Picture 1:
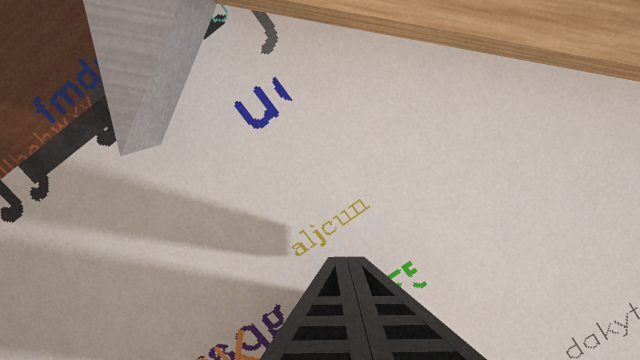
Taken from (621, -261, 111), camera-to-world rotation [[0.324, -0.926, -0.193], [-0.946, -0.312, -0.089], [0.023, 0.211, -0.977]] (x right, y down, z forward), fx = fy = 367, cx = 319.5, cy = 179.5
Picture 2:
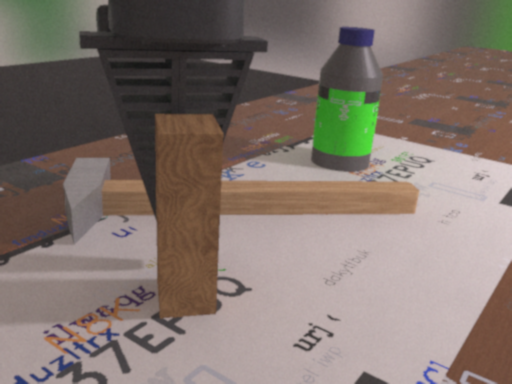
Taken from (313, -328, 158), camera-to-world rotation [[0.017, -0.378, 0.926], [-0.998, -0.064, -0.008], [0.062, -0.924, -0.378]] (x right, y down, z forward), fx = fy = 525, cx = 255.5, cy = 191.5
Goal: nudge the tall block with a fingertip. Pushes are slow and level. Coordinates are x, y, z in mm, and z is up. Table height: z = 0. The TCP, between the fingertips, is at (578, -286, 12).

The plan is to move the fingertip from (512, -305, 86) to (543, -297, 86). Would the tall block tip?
Yes.
